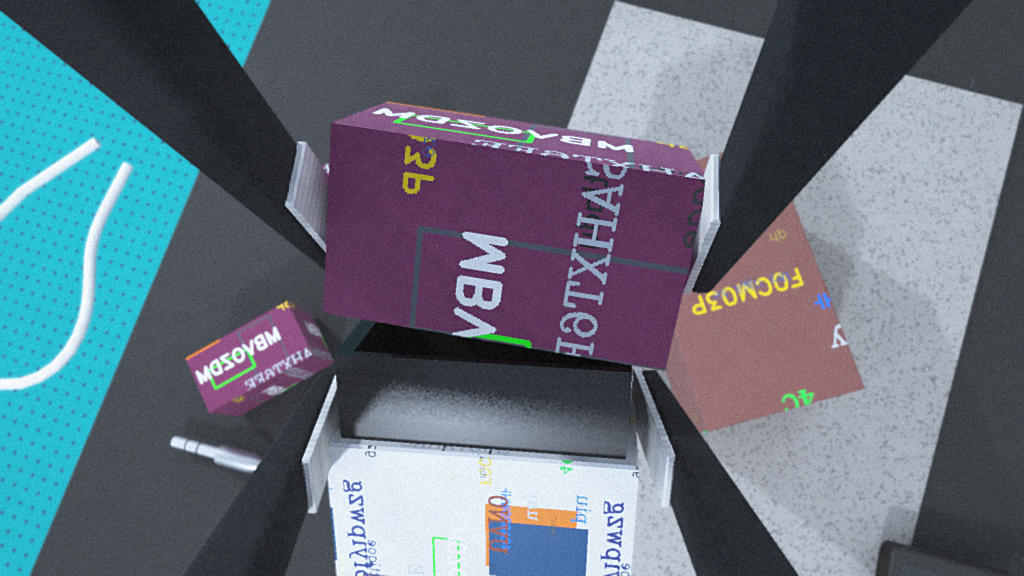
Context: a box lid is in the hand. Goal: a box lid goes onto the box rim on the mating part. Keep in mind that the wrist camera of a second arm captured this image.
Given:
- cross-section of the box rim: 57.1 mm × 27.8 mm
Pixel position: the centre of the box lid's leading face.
(503, 308)
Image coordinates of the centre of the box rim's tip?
(490, 333)
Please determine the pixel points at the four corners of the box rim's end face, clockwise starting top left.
(376, 301), (628, 315), (632, 372), (333, 353)
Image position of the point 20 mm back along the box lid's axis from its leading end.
(516, 212)
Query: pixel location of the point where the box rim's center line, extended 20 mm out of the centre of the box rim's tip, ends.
(490, 240)
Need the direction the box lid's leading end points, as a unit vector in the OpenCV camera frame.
[-0.13, 0.93, 0.36]
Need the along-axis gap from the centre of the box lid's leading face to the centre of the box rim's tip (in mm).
6.2 mm
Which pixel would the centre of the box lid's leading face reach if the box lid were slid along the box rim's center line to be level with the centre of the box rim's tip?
(503, 336)
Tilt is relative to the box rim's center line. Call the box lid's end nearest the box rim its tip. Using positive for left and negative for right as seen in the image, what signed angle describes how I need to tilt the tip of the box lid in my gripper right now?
-7°
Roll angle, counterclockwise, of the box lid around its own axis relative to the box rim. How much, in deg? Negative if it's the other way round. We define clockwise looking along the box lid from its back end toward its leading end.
0
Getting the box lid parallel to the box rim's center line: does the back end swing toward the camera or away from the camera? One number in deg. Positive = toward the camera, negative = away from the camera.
-1
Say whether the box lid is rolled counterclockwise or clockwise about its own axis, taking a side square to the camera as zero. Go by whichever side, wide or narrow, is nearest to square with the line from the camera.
Clockwise
